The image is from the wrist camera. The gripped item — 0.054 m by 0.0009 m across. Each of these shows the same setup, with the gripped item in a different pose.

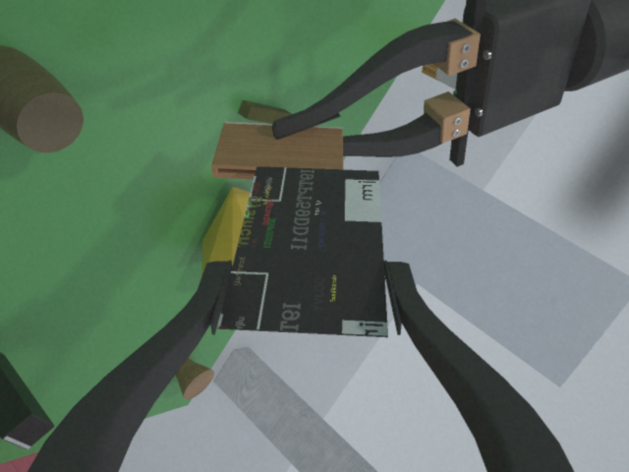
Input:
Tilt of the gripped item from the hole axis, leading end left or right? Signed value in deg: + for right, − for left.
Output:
2
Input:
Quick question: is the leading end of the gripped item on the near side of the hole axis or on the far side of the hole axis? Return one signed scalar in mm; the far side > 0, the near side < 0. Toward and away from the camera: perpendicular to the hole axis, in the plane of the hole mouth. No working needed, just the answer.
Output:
-9
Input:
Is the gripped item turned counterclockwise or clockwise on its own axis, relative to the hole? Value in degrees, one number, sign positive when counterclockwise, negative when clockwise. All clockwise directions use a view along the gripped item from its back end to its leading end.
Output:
2
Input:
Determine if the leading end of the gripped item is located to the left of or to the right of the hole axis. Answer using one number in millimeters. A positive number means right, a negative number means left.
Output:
18
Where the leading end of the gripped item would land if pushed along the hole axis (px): x=317, y=161
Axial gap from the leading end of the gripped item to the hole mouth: 6 mm

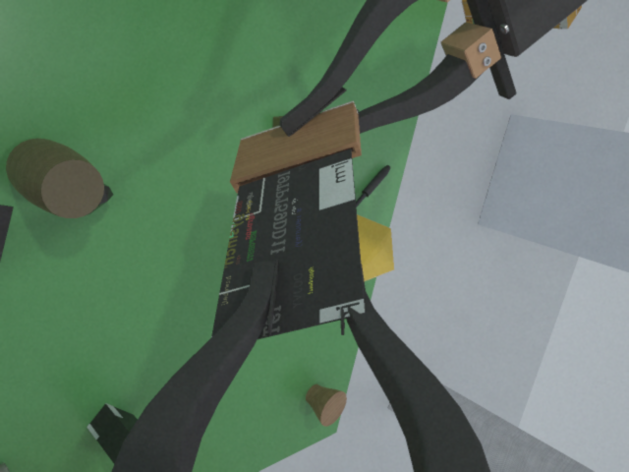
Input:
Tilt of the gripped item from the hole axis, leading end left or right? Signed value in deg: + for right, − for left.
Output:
-1
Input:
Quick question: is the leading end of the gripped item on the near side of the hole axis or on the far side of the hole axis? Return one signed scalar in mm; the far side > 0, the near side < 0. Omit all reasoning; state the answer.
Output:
0
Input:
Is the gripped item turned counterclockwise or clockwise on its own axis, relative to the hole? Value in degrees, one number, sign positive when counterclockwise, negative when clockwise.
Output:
1
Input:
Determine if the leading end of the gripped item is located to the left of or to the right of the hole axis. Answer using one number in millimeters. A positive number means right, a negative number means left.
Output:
0
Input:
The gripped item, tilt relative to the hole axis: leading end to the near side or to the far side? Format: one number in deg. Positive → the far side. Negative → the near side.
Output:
-2
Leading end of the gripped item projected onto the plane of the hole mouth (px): x=293, y=167
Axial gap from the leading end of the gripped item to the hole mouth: 1 mm

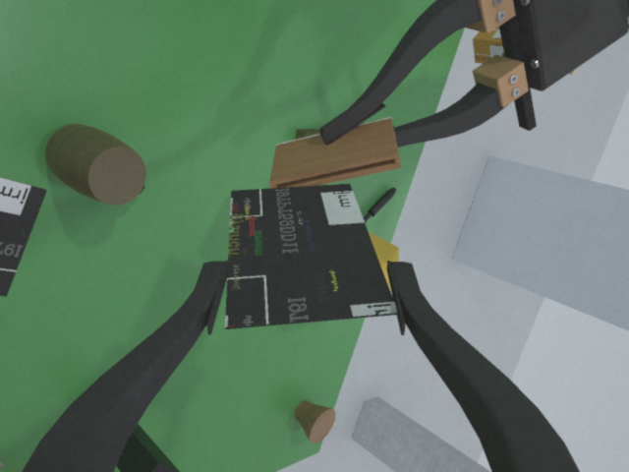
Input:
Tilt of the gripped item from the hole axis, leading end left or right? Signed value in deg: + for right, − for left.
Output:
-8
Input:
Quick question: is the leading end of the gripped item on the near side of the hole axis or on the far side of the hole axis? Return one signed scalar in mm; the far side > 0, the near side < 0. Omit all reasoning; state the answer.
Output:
5
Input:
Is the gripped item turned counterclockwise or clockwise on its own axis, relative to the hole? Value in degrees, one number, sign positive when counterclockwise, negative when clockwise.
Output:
-16
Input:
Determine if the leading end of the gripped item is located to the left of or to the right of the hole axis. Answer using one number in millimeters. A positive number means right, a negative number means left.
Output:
-19
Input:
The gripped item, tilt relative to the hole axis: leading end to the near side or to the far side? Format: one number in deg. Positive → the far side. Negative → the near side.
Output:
5
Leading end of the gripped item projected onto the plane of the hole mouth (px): x=292, y=181
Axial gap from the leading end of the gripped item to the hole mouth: 5 mm

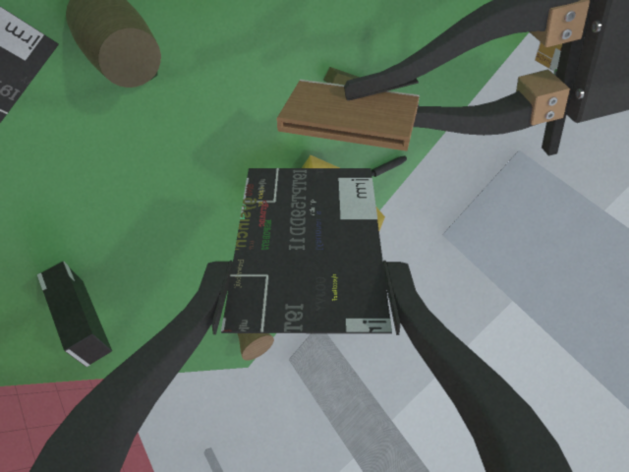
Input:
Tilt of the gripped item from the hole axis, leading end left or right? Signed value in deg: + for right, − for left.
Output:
-14
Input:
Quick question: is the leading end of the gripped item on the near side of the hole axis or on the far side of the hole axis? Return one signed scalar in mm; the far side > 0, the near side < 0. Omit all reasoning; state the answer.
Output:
11
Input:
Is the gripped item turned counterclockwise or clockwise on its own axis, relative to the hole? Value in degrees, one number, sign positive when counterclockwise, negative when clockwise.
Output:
0
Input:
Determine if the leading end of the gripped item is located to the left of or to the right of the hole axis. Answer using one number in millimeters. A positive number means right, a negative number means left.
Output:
-7
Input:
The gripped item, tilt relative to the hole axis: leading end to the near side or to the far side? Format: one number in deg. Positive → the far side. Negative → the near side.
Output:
6
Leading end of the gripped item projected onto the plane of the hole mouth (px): x=319, y=146
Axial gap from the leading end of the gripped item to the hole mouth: 17 mm

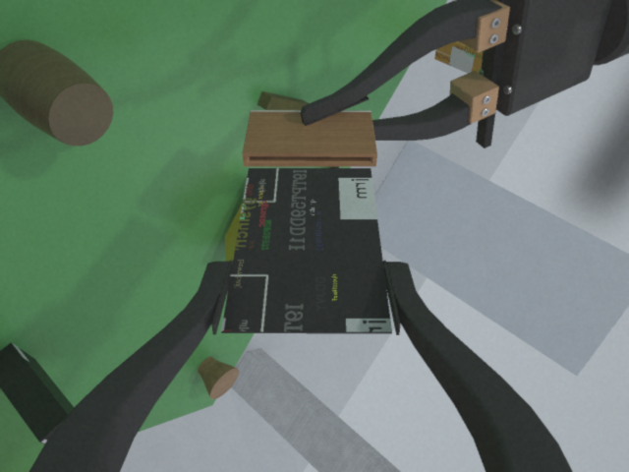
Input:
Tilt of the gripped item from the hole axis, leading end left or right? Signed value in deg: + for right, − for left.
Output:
0
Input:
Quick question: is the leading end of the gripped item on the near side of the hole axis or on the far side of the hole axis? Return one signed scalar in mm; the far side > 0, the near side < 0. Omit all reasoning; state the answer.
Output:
0
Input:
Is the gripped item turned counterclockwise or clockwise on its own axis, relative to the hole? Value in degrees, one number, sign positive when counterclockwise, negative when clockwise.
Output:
0
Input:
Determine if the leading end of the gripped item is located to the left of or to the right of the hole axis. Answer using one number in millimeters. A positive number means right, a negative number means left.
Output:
0
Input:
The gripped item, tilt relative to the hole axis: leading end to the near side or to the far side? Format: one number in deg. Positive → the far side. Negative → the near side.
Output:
0
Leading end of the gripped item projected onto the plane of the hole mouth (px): x=309, y=159
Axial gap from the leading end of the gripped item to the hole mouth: 7 mm

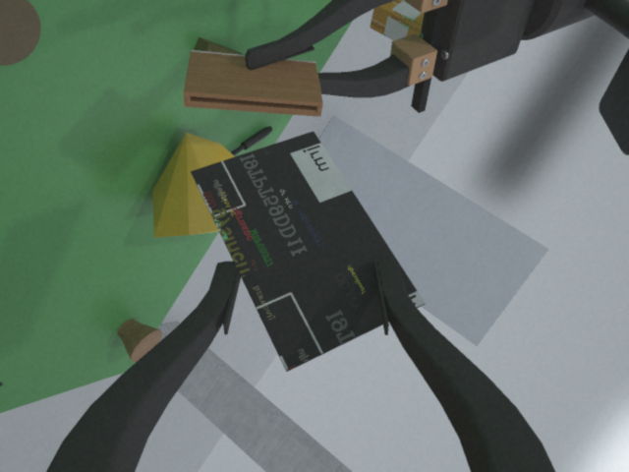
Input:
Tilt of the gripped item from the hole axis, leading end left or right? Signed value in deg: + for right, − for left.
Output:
-24
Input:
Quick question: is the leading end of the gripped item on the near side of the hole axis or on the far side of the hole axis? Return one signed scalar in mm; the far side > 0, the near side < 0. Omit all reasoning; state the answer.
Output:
3
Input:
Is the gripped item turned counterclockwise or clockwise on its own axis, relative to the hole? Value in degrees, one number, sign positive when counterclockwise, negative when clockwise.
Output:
6
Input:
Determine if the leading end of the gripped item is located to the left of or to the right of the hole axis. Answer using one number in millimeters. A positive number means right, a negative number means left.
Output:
0
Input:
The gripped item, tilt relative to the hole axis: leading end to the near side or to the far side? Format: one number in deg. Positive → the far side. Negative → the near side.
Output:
-13
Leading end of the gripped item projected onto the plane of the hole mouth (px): x=254, y=110
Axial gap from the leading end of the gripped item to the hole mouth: 29 mm

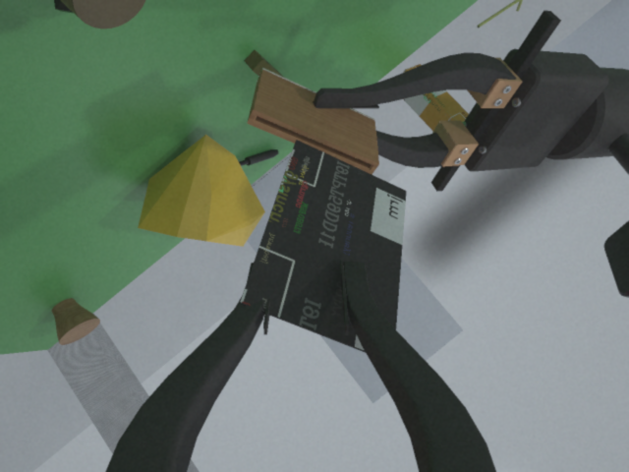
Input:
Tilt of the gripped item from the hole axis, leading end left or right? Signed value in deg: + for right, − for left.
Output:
8
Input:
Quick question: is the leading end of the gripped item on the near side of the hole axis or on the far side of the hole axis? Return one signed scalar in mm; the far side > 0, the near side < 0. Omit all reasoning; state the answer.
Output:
8
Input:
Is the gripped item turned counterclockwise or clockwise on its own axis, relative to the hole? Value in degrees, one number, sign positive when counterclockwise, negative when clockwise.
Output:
2
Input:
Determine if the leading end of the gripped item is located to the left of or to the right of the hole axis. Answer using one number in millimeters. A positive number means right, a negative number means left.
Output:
16
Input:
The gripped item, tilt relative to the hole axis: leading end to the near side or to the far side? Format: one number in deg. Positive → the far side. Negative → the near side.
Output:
-1
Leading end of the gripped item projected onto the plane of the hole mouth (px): x=352, y=159
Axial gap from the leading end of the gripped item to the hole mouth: 5 mm
